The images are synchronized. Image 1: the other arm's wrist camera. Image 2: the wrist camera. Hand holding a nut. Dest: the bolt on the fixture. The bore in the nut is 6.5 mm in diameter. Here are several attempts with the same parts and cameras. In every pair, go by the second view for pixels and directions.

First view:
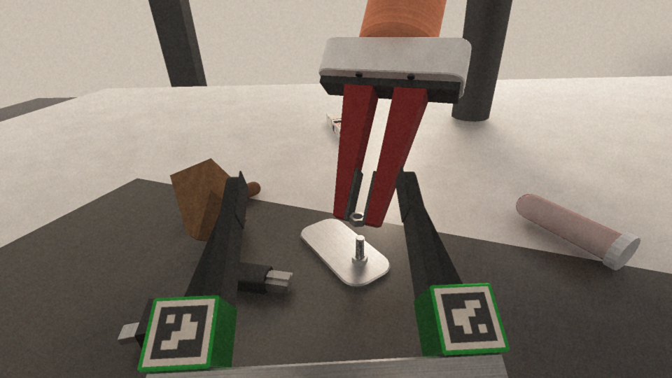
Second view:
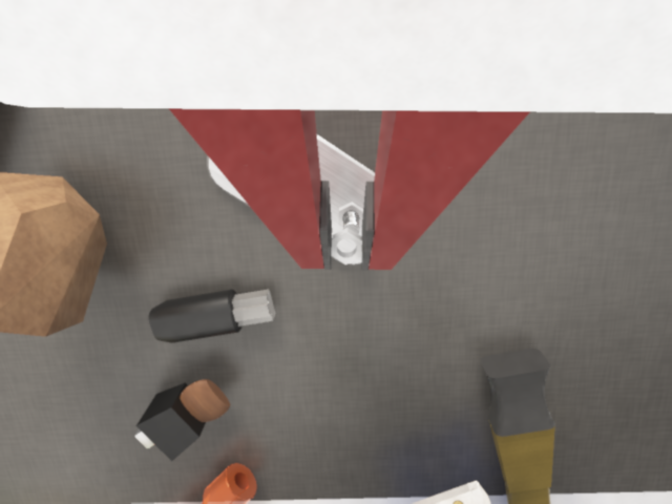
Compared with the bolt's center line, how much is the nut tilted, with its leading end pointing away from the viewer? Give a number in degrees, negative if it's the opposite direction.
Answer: 0

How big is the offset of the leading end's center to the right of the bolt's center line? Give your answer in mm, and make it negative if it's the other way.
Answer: -1.6

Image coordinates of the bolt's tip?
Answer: [351, 230]

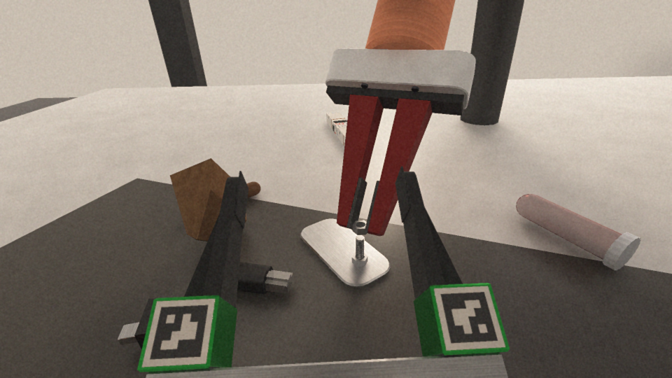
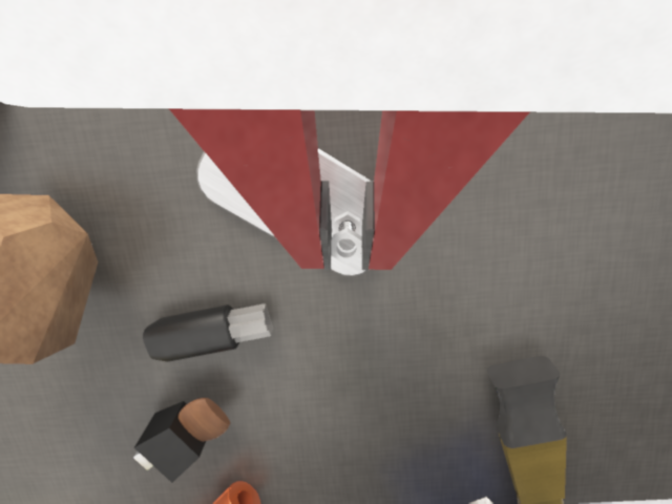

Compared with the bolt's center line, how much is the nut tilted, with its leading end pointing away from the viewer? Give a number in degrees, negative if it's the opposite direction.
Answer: +1

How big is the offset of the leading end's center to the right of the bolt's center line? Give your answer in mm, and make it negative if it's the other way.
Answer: 0.0

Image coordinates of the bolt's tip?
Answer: [347, 242]

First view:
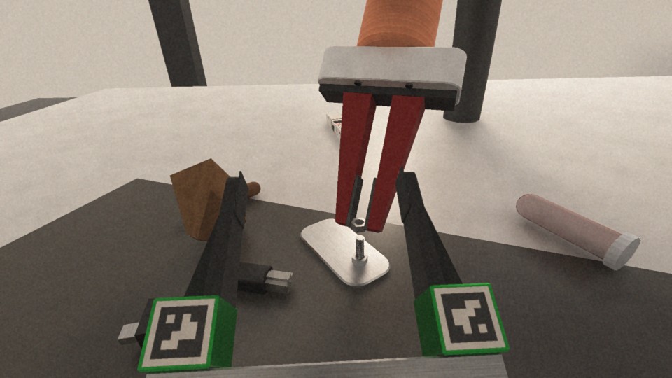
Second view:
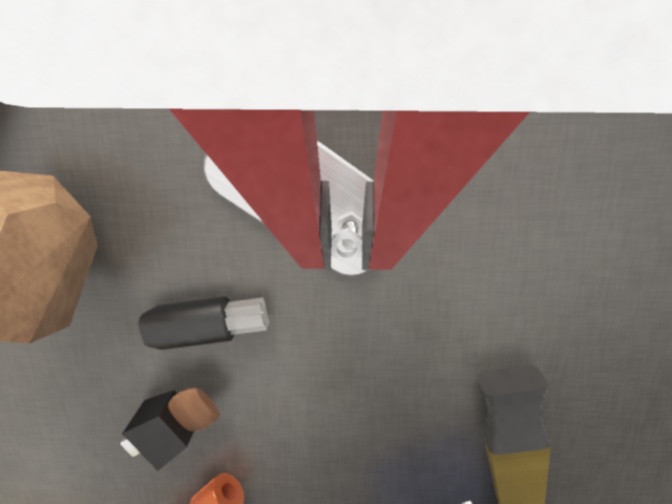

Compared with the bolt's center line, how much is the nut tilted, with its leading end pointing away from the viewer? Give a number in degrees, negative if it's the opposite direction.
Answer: 0

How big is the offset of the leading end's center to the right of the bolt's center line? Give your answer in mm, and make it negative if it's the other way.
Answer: -1.2

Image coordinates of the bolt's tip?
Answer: [350, 242]

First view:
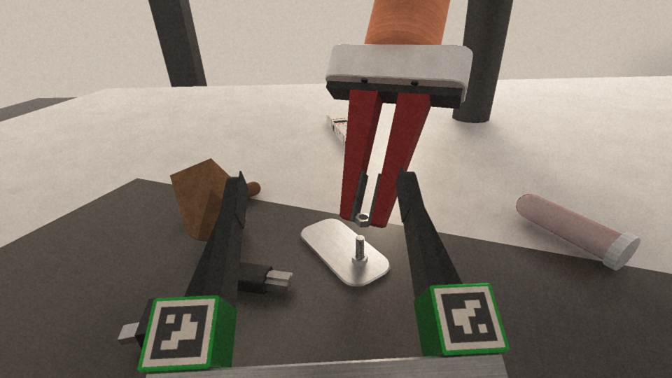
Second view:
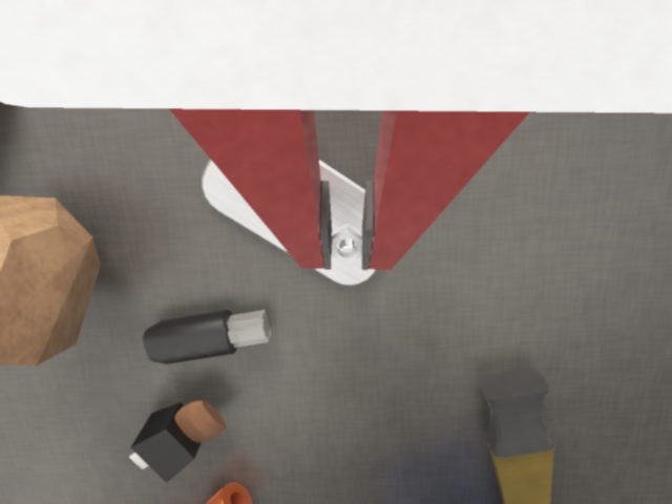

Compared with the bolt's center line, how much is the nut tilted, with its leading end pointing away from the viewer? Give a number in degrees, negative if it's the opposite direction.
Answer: 0

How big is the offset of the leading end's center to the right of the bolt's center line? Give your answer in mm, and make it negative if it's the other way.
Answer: -0.3

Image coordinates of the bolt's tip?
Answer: [347, 254]
